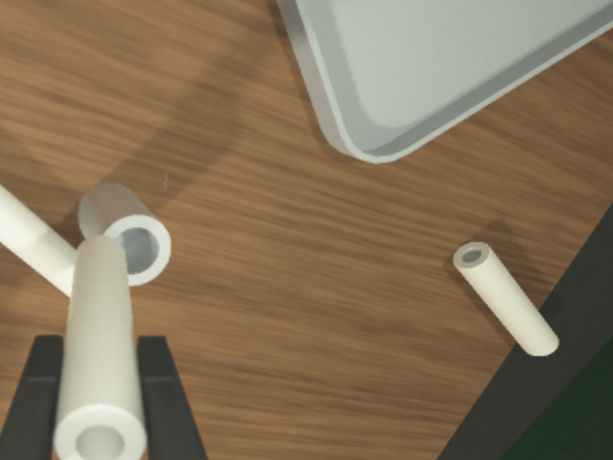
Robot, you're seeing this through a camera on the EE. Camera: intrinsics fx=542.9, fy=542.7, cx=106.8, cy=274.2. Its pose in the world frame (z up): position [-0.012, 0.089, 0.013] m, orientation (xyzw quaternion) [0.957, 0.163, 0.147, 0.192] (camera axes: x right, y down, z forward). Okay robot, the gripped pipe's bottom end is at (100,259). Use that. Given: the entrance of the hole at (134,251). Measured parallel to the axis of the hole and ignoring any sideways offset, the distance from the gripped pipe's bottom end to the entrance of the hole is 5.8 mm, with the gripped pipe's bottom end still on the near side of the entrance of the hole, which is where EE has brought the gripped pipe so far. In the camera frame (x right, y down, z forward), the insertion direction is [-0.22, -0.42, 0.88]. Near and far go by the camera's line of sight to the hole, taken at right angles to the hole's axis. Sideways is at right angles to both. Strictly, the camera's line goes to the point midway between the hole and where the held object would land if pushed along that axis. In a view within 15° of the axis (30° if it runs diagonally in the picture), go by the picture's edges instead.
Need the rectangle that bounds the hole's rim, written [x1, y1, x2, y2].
[110, 227, 159, 274]

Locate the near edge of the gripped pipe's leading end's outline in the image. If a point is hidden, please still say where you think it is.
(88,238)

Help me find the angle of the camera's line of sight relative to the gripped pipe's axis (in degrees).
22

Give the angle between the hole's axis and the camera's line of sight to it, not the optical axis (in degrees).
27

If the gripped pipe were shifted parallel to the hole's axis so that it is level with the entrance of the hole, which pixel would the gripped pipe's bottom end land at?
(96,251)

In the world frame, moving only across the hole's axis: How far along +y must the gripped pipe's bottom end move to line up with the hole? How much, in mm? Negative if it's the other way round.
+3.7

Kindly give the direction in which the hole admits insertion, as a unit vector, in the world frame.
[0.00, 0.00, -1.00]

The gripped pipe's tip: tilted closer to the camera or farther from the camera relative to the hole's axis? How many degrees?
7° farther

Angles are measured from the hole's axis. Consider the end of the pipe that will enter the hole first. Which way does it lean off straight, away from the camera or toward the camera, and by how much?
Away from the camera, 7°

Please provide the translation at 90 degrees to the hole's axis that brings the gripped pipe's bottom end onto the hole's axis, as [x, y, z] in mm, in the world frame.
[11.7, 3.7, 0.0]

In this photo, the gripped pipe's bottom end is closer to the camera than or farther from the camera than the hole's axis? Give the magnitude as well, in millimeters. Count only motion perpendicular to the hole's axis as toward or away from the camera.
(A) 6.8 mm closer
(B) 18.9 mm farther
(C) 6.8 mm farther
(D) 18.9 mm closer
A

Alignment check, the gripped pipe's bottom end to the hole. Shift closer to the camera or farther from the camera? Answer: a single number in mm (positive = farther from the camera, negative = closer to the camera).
+6.8

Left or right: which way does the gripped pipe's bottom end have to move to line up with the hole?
Right

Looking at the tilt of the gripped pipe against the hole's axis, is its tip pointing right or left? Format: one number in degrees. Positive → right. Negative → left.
+10
